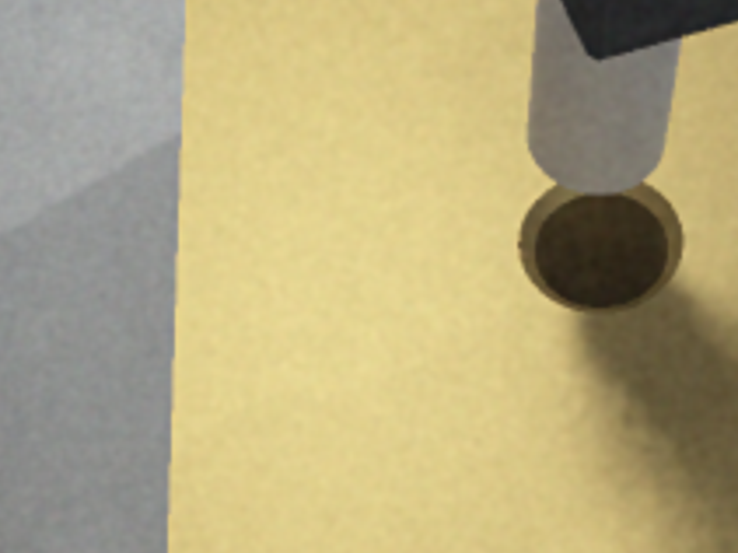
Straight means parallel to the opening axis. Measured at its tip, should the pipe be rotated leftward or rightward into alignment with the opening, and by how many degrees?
Rightward, 6°
